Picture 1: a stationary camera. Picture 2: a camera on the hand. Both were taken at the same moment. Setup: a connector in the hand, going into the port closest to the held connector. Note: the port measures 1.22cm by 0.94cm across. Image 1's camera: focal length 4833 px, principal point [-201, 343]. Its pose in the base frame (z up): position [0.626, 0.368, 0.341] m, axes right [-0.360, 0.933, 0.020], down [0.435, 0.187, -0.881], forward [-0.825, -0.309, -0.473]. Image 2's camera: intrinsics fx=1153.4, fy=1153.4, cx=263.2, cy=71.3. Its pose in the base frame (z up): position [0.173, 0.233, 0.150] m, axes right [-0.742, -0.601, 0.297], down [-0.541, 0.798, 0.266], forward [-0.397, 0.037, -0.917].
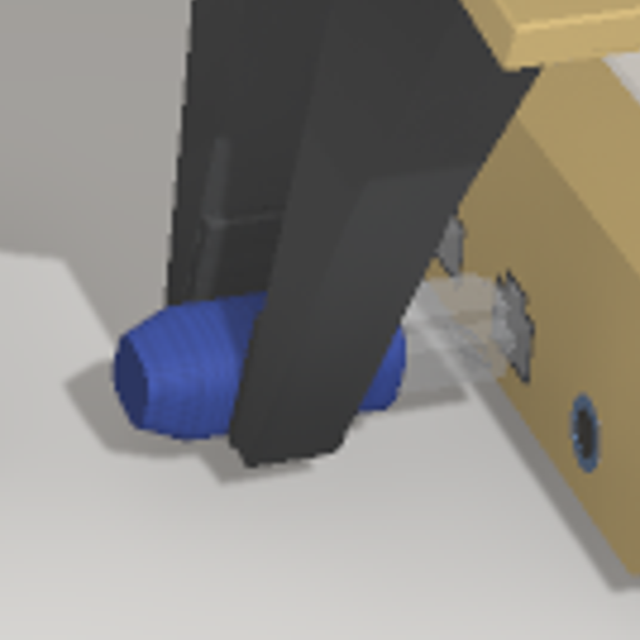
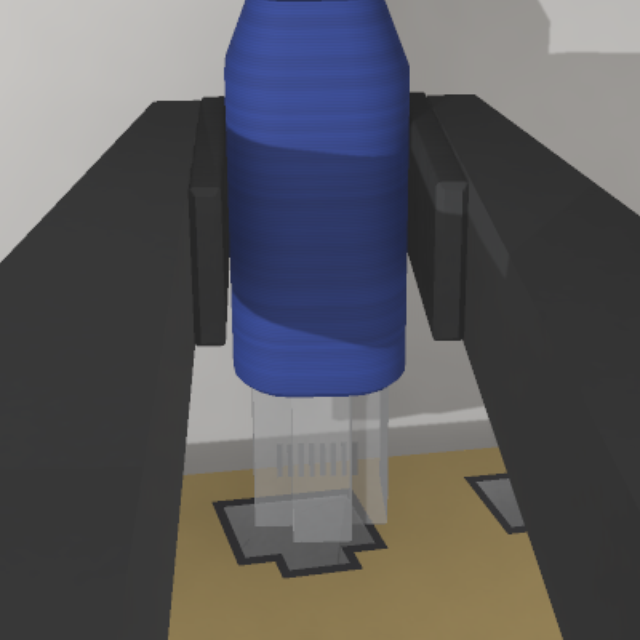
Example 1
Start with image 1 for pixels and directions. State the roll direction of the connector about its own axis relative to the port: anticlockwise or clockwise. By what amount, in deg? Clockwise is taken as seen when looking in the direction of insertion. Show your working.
Across its tip, its midline runs from [472, 292] to [510, 357]
Matched to the port, that would run from [470, 303] to [512, 346]
So it's rolled about 17° clockwise
Answer: Clockwise, 17 deg

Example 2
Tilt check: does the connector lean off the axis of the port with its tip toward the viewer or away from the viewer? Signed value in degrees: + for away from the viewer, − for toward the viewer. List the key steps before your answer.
If it were straight, the connector would be seen about 71° from end-on
It's seen about 65° from end-on
Its rear end leans 71 - 65 = 6° toward the viewer, so its tip points away from the viewer
Answer: 6

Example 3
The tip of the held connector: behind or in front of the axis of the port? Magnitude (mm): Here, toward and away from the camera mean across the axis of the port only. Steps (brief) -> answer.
Image 1: tip at [491, 324], port at [512, 330]
Image 2: tip at [319, 503], port at [298, 524]
Let g be the gap along the axis, d the offset away from image 1's camera, and s the offset downward in image 1
s ≈ -0.9 mm
In image 1 it looks 2.5 mm out along the axis: 0.94 g + 0.33 d = 2.5
In image 2 it looks 1.6 mm across the axis (right is positive): 0.6 d - 0.8 s = 1.6
Solving: g = 2.1 mm, d = 1.5 mm
Answer: Behind, 1.5 mm
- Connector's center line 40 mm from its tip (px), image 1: [189, 372]
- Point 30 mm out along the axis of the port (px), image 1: [275, 349]
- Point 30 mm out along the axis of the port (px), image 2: [338, 216]
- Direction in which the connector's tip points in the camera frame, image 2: [0.02, 0.96, 0.28]
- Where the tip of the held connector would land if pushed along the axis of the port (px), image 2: [316, 523]
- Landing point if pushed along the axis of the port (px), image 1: [507, 323]
